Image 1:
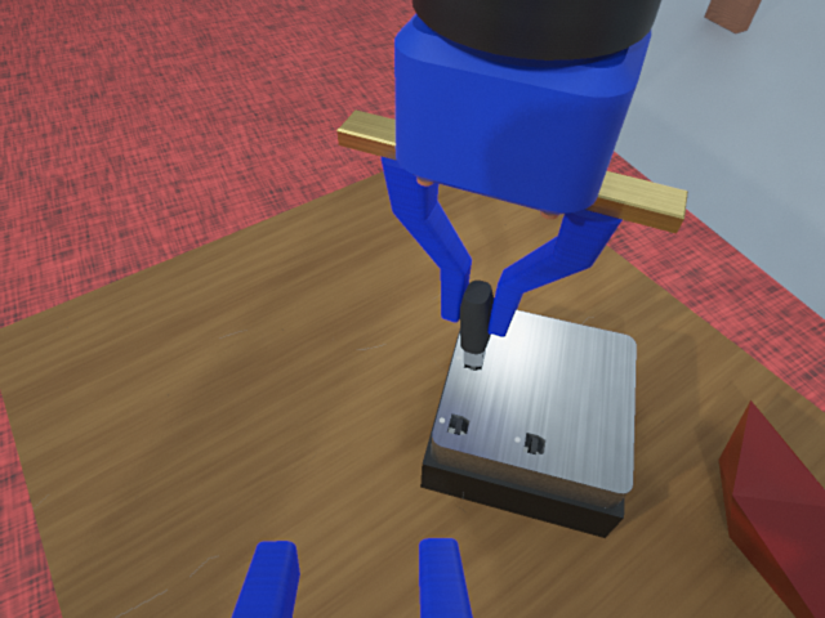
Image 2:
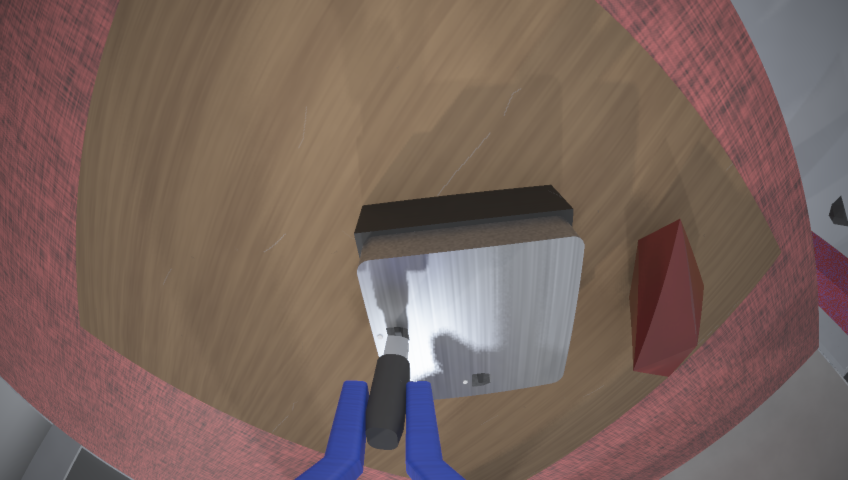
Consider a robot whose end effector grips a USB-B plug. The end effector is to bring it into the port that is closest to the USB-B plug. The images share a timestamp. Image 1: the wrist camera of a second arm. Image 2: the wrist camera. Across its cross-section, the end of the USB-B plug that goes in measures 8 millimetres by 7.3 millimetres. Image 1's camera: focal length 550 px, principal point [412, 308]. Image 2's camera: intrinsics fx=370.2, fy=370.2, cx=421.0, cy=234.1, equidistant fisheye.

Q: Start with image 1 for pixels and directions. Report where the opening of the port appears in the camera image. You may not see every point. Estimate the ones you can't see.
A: [474, 362]

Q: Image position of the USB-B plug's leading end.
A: [474, 358]

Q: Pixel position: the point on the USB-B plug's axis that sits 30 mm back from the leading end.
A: [477, 309]

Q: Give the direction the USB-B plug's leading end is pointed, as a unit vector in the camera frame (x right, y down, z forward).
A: [0.06, 0.67, 0.74]

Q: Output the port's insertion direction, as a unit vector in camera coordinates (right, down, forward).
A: [-0.02, 0.63, 0.78]

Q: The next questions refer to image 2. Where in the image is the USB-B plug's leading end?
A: [398, 343]

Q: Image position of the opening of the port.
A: [398, 335]

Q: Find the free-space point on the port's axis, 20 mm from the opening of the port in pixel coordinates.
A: [396, 378]

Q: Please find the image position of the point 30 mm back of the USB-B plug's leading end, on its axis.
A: [386, 412]

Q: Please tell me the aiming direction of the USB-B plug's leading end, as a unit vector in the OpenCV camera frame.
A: [0.07, -0.44, 0.89]

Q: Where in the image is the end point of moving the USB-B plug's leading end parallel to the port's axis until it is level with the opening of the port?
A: [398, 336]

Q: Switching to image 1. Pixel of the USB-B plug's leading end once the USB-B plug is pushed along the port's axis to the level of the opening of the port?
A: [474, 363]

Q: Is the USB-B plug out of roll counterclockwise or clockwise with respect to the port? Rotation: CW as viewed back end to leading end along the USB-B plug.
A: Clockwise

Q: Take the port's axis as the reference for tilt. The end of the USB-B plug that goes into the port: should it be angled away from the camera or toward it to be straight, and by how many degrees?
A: Away from the camera, 2°

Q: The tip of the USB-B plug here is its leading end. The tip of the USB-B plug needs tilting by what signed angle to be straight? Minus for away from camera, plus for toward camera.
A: -2°

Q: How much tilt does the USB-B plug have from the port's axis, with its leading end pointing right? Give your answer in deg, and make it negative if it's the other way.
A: +5

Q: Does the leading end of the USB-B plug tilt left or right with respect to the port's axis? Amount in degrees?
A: Right, 5°
